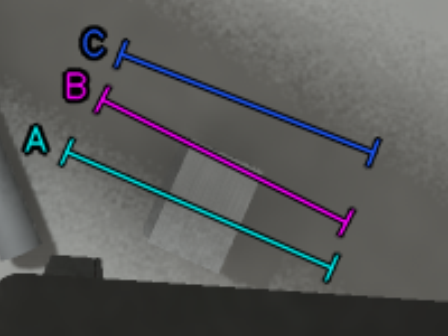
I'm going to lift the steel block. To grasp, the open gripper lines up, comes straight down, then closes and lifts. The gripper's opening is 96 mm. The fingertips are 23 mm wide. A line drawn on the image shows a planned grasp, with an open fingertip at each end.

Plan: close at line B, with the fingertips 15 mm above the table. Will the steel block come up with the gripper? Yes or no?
Yes
